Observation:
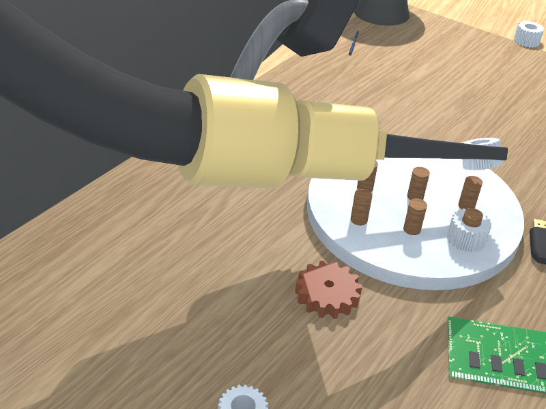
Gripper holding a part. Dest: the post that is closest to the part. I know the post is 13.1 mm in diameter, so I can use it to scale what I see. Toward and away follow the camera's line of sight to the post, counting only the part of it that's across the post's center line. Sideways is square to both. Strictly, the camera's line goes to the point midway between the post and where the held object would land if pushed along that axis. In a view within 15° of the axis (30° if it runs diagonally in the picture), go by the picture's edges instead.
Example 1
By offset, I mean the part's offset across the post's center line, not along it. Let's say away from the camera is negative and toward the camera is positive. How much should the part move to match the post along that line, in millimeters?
-3.1 mm

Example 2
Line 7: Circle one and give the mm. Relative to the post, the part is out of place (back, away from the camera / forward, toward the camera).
Forward, toward the camera, 3.1 mm

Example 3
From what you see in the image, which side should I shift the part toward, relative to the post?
The left

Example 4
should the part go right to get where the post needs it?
no

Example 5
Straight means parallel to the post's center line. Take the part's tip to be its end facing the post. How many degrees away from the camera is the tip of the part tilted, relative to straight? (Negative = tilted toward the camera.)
-21°

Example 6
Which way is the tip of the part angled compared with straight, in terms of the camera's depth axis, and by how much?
Toward the camera, 21°

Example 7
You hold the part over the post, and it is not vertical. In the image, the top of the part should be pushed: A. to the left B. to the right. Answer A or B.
B

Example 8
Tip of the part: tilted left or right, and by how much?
Right by 21°
